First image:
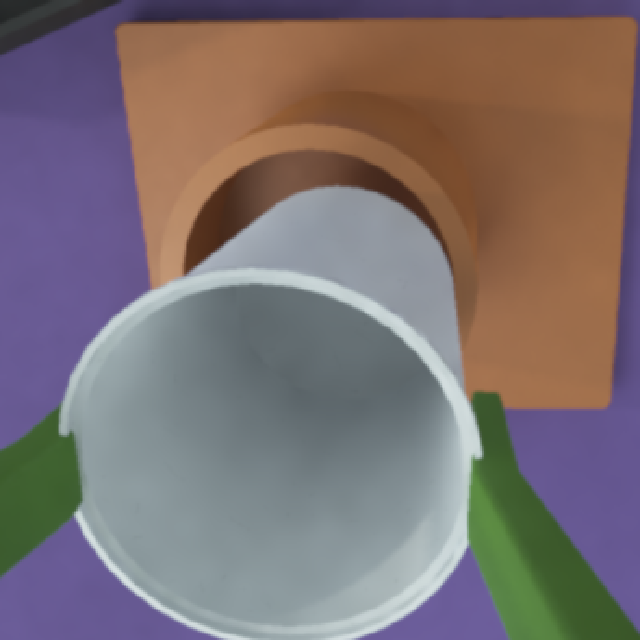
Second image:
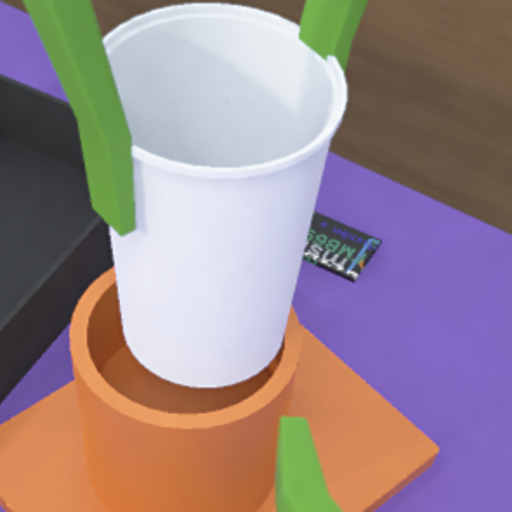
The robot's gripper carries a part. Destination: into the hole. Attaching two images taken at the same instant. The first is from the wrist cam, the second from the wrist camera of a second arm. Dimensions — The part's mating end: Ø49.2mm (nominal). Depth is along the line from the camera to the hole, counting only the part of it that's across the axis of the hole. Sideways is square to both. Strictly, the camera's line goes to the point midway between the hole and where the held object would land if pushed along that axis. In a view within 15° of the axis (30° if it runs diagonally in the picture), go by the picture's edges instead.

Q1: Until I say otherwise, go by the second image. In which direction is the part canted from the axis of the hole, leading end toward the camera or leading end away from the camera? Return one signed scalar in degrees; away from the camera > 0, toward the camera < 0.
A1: 0
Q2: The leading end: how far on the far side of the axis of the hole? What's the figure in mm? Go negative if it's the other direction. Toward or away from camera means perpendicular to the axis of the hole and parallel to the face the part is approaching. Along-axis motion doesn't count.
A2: +2.6
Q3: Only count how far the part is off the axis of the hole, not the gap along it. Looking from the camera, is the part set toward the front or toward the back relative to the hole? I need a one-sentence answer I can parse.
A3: It is set toward the back.
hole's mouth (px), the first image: [318, 289]
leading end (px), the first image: [343, 299]
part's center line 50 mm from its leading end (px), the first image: [308, 383]
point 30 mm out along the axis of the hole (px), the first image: [296, 333]
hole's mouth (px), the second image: [186, 333]
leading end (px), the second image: [204, 322]
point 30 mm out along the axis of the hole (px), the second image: [188, 264]
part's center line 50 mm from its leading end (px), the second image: [210, 197]
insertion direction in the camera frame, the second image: [-0.05, 0.52, 0.85]
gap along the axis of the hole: 2.2 mm
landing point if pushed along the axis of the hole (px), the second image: [203, 327]
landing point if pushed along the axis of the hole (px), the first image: [344, 296]
